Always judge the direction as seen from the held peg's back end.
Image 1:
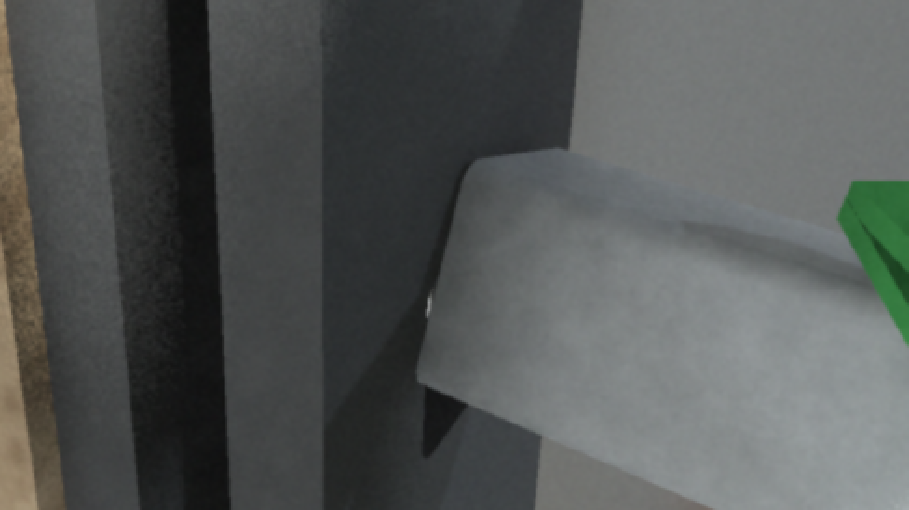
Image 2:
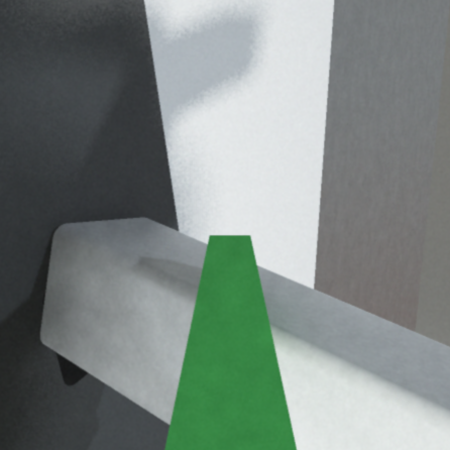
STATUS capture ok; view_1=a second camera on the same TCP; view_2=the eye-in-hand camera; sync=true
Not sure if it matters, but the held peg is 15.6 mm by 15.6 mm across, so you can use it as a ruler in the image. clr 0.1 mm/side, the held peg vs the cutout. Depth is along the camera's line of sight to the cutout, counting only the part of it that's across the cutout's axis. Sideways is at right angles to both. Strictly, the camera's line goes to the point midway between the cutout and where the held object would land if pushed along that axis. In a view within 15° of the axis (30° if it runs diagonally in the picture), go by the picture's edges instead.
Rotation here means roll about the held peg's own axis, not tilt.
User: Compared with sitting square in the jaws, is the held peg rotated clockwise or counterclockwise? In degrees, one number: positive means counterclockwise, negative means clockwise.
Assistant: -23.8
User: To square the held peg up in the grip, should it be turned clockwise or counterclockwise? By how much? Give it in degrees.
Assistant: 23.8° counterclockwise
